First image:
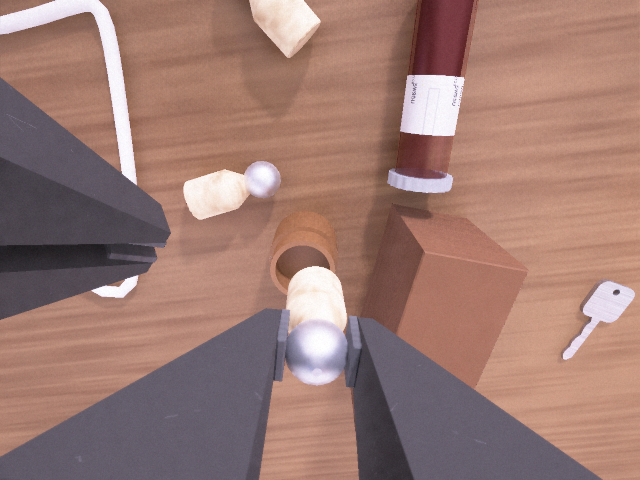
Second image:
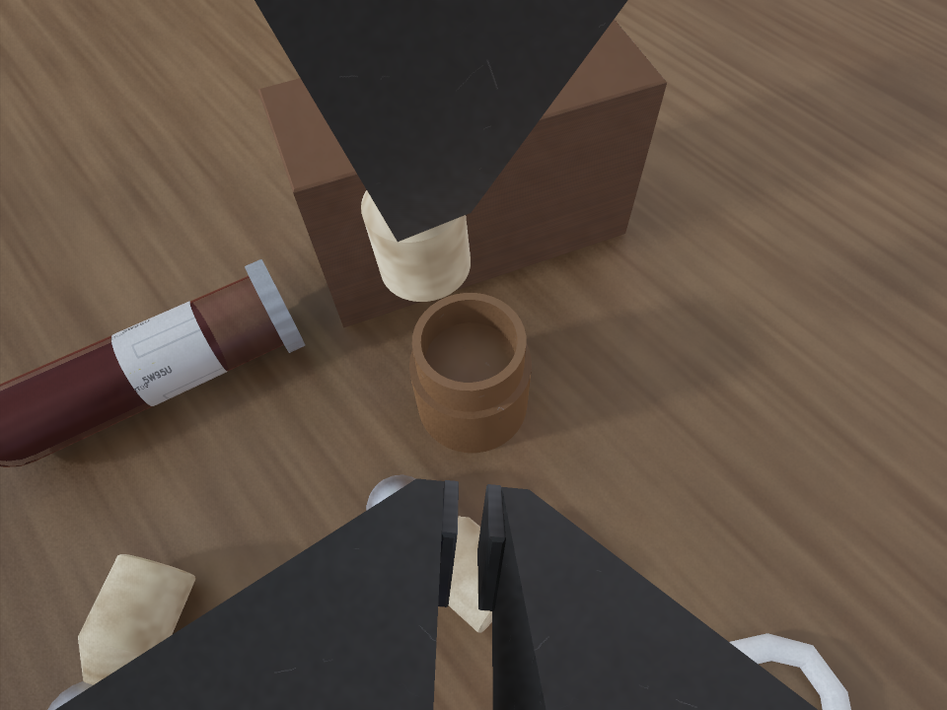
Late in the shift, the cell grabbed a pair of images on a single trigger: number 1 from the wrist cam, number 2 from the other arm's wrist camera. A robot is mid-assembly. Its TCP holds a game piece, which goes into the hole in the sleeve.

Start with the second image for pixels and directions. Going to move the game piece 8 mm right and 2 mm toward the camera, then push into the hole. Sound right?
Not yet. Tilt the game piece's rear end 2.3° right, pivoting on its leading end. Then make that move, and push it straight in.
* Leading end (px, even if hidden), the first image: [314, 290]
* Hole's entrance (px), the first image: [302, 270]
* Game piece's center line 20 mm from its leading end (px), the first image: [315, 320]
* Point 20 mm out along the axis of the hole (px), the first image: [300, 293]
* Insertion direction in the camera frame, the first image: [0.00, -0.37, 0.93]
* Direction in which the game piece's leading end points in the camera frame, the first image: [-0.03, -0.34, 0.94]
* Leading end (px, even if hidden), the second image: [425, 265]
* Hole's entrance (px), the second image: [469, 339]
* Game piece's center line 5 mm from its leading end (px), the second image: [422, 250]
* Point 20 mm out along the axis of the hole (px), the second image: [466, 293]
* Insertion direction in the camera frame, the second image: [0.02, 0.49, 0.87]
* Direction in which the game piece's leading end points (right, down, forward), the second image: [0.06, 0.49, 0.87]
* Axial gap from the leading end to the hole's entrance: 29 mm
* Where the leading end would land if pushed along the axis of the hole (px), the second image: [435, 335]
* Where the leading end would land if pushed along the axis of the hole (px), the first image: [315, 257]
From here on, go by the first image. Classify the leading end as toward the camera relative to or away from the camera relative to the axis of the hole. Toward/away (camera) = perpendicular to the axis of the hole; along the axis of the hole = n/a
Toward
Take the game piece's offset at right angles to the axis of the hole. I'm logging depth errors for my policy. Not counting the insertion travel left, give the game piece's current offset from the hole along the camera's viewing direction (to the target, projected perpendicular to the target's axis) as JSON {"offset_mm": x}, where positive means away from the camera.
{"offset_mm": -7}
